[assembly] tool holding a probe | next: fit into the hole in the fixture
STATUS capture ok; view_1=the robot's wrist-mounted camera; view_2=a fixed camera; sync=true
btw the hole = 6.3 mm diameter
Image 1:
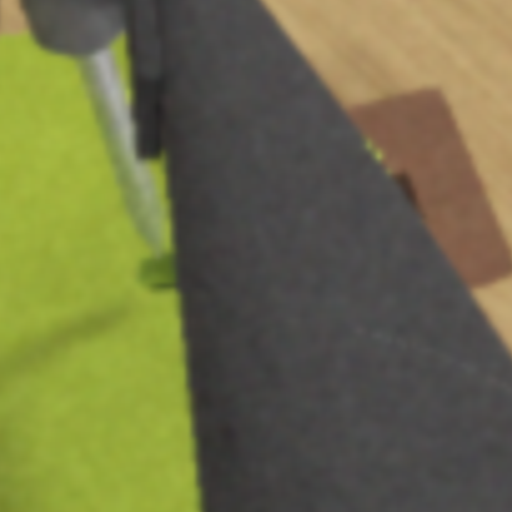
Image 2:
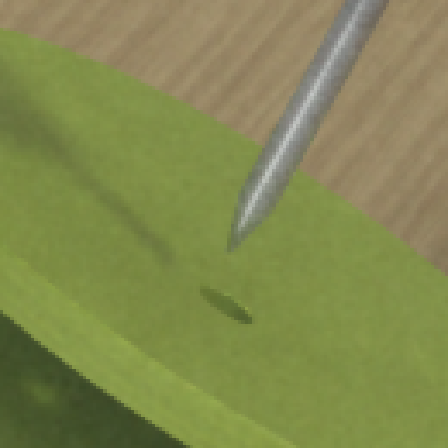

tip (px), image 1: (159, 256)
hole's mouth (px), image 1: (162, 270)
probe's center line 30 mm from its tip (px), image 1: (88, 40)
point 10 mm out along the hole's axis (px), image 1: (153, 203)
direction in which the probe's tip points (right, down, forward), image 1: [0.27, 0.82, 0.51]
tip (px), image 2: (227, 252)
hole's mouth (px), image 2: (226, 303)
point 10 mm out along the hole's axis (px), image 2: (279, 222)
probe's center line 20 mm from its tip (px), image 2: (326, 75)
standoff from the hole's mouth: 4.8 mm
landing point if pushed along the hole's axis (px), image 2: (202, 292)
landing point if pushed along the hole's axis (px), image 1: (163, 287)
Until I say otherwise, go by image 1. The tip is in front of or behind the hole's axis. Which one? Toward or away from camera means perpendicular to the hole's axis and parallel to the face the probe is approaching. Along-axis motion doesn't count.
in front
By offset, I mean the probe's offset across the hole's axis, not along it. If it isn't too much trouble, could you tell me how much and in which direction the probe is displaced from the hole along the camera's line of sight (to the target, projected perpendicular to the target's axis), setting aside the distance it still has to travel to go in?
2.9 mm toward the camera
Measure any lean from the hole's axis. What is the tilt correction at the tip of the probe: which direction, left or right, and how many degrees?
Left, 8°
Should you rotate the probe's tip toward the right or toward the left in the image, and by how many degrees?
Toward the left, 8°
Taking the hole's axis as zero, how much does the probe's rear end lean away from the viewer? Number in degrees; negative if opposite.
0
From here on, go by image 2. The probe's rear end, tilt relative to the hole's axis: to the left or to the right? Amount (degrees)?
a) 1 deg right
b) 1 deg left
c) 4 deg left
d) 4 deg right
c
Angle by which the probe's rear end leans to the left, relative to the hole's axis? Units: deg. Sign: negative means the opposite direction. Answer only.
4
